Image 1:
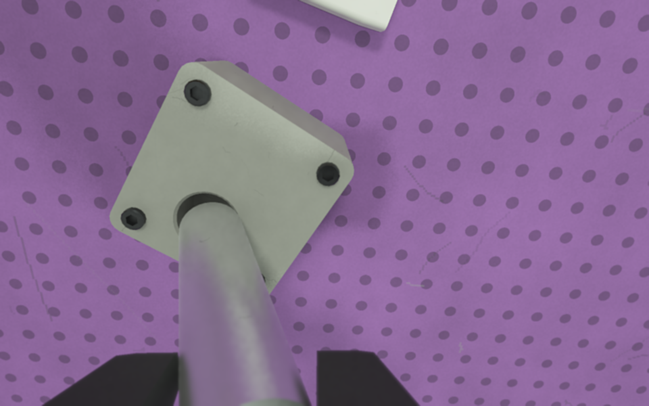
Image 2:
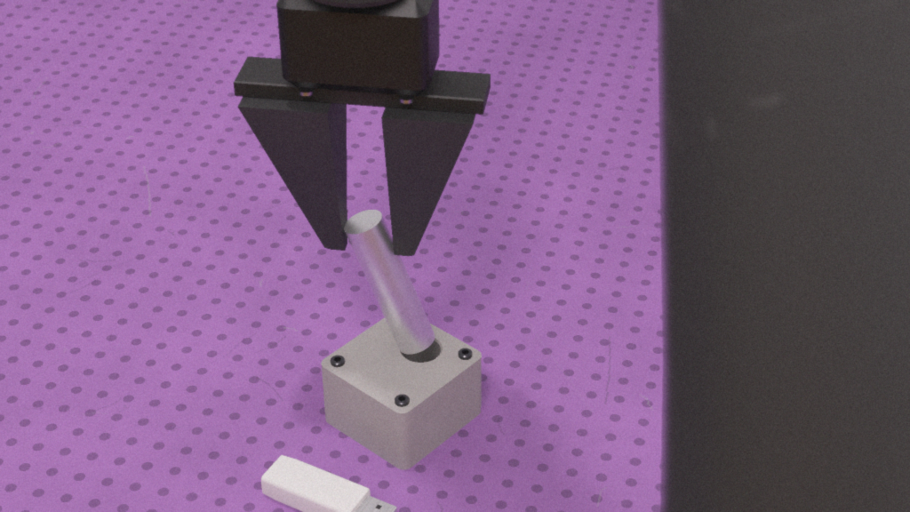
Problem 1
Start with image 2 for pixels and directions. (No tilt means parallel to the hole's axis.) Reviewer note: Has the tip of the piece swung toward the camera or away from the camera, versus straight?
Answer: The tip has swung 3° toward the camera.

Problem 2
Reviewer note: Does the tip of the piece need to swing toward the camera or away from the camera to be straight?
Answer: The tip needs to swing 3° away from the camera.

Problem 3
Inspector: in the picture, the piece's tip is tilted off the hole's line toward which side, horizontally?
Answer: Right

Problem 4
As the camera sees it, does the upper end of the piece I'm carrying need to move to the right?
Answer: Yes

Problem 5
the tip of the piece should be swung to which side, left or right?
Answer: left

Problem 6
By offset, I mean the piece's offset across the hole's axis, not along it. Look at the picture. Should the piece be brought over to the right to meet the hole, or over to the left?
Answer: right

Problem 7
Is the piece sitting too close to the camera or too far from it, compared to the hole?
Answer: Too far

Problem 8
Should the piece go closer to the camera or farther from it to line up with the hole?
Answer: Closer
